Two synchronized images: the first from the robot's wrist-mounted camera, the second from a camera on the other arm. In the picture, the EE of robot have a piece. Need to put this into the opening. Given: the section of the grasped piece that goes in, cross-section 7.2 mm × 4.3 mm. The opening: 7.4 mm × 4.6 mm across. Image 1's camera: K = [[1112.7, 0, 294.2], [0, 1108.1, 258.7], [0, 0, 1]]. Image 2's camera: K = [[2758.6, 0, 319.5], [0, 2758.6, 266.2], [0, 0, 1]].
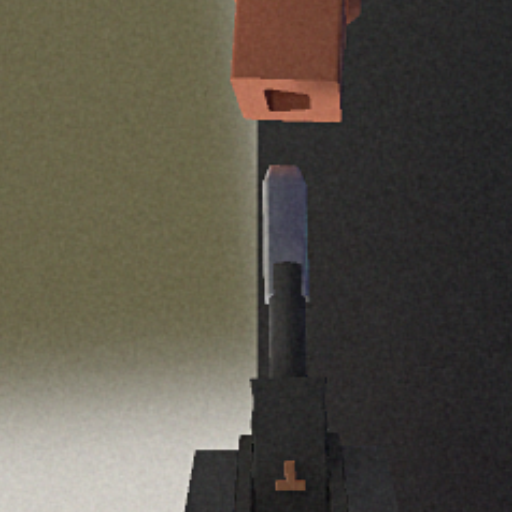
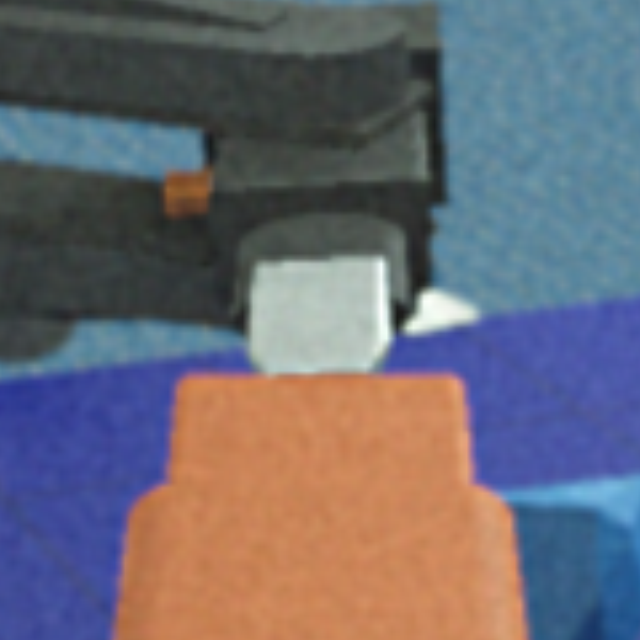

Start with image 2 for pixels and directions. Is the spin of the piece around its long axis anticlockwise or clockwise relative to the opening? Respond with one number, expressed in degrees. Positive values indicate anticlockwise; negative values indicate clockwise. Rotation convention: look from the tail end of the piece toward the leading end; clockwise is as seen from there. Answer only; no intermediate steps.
-3.7

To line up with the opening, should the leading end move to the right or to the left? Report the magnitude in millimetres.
0 mm

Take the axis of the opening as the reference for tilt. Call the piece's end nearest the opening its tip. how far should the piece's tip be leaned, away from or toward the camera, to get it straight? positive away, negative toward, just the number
+4.4°

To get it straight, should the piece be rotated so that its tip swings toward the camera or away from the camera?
Away from the camera

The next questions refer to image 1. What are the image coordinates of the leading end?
(284, 170)

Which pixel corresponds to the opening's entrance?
(288, 101)

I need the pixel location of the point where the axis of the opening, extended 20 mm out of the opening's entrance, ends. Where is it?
(277, 293)

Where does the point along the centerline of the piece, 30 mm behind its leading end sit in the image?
(290, 471)

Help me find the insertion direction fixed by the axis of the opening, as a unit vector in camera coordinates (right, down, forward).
[0.06, -0.98, 0.17]

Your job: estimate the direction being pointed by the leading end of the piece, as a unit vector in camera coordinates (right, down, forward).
[-0.02, -0.98, 0.17]

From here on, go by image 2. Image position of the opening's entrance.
(320, 474)

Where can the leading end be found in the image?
(319, 398)

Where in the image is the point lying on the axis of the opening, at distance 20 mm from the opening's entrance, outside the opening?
(320, 285)

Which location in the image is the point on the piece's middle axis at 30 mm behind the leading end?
(322, 190)

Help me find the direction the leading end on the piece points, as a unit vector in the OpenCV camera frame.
[-0.01, 0.37, -0.93]

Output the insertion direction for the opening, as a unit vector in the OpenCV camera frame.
[0.00, 0.44, -0.90]

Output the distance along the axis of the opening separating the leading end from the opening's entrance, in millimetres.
7 mm

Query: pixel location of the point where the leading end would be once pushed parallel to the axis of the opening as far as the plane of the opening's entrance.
(319, 474)

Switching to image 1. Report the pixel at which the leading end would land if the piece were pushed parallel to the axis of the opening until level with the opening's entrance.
(288, 101)

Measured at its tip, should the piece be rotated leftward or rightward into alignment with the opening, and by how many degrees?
Rightward, 4.4°

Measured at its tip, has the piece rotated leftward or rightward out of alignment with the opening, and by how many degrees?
Leftward, 4.4°
